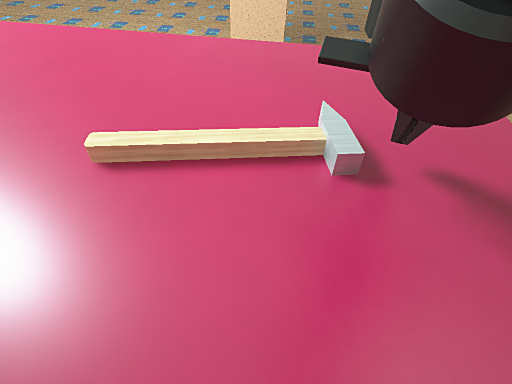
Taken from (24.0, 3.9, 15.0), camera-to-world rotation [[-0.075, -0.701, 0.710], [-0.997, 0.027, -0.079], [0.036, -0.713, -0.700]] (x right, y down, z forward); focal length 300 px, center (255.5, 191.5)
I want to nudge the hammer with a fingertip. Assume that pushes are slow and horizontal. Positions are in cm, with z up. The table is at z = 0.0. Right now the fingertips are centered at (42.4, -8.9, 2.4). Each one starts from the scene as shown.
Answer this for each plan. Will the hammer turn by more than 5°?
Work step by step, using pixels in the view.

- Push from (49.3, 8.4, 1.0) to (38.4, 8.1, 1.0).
Center of mass: (319, 140)
Path: (180, 107) to (167, 192)
Looking along the push, its line passes 11.6 cm right of the center of mass.
Pushing on the right turns it counterclockwise.
Answer: Yes

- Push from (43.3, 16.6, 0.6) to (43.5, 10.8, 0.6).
Center of mass: (319, 140)
Path: (62, 153) to (141, 150)
The line of the push goes through the center of mass.
That leaves almost no lever to turn it.
Answer: No

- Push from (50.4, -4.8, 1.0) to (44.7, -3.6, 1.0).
Center of mass: (319, 140)
Path: (319, 102) to (320, 135)
Looking along the push, its line passes 0.1 cm left of the center of mass.
That leaves almost no lever to turn it.
Answer: No
